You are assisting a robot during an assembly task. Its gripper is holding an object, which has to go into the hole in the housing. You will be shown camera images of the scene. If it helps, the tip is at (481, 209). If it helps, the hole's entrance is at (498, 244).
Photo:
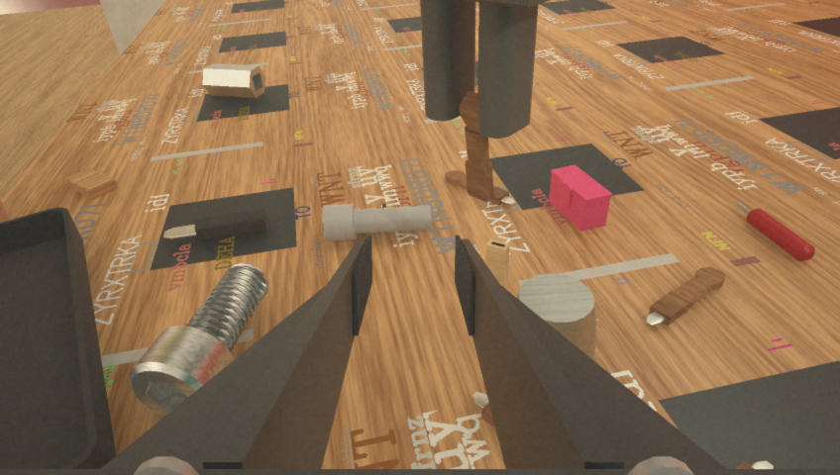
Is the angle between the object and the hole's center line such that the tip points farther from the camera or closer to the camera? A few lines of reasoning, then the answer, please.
Tip at (481, 209)
50 mm back along its center line: (474, 98)
If it were straight, that would be at (484, 89)
The difference has a component of 7.5 px closer to the camera
At about 1.04 px/mm, that's 7.5 / 1.04 = 7.2 mm
Its top leans asin(7.2 / 50) = 8° that way, so its tip points farther from the camera
Final answer: Farther
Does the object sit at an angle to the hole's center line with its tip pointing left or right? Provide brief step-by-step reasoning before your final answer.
Tip at (481, 209)
50 mm back along its center line: (474, 98)
If it were straight, that would be at (484, 89)
The difference has a component of 9.4 px left
At about 2.88 px/mm, that's 9.4 / 2.88 = 3.3 mm
Its top leans asin(3.3 / 50) = 4° that way, so its tip points right
Final answer: Right
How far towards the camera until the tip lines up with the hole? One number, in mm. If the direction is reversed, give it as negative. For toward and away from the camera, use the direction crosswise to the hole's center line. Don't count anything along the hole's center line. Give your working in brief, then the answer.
Tip at (481, 209), hole at (498, 244)
Gap along the axis ≈ 21.1 mm
Pushed straight in, it lands at (480, 250)
Its miss has a component of 6.8 px closer to the camera
Scale that way ≈ 1.36 px/mm
Offset = 6.8 / 1.36 = 5.0 mm
Final answer: -5.0
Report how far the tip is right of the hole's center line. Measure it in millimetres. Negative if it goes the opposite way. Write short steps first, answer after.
Tip at (481, 209), hole at (498, 244)
Gap along the axis ≈ 21.1 mm
Pushed straight in, it lands at (480, 250)
Its miss has a component of 16.9 px left
Scale that way ≈ 2.34 px/mm
Offset = 16.9 / 2.34 = 7.2 mm
Final answer: -7.2
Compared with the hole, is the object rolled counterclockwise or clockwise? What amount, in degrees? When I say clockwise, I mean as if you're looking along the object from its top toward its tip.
Unclear from this view: probably between 30° clockwise and 1° counterclockwise. A closer look or another angle would help.
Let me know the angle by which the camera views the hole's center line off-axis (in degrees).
54°
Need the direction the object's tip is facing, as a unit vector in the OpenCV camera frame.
[0.14, 0.72, 0.68]
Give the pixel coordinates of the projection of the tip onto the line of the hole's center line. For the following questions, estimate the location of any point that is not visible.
(499, 203)
